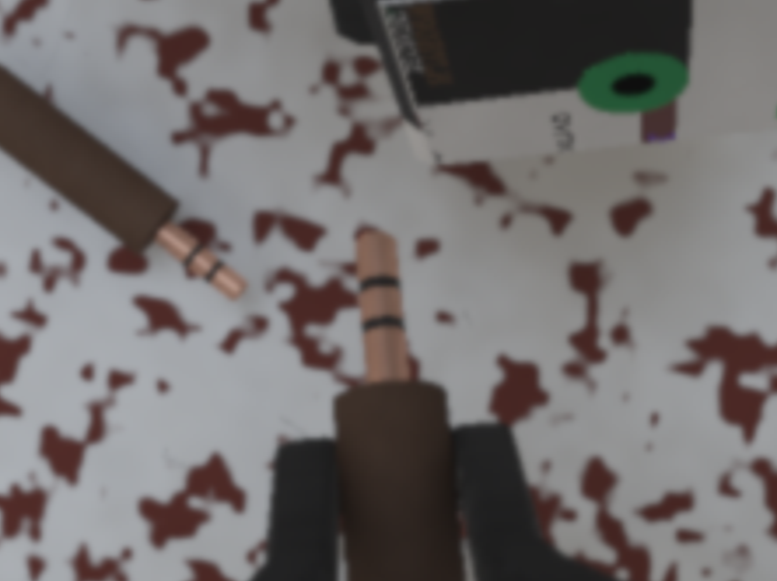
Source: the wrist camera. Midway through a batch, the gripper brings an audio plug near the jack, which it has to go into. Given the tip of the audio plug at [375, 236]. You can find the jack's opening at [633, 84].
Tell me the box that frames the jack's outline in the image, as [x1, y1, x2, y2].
[610, 72, 656, 96]
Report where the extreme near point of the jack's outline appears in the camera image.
[635, 72]
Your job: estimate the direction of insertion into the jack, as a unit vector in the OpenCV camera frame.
[-0.01, -0.93, 0.36]
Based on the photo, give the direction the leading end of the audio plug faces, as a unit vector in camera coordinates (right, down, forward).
[-0.08, -0.94, 0.34]
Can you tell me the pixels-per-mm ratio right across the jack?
12.3
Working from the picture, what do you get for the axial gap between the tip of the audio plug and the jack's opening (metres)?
0.011 m
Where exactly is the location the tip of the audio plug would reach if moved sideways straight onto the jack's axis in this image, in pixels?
[645, 206]
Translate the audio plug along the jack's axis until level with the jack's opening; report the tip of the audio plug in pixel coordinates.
[373, 119]
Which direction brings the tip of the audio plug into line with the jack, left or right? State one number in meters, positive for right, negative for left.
0.022
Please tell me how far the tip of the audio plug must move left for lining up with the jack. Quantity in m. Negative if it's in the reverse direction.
-0.022
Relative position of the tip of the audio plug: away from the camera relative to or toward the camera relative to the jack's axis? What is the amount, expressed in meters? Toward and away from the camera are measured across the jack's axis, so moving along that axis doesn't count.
away, 0.003 m
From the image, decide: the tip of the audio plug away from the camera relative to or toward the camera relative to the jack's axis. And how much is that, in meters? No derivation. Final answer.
away, 0.003 m
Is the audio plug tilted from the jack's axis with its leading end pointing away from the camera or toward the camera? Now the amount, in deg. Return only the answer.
toward, 2 degrees
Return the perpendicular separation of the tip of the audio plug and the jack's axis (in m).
0.022 m
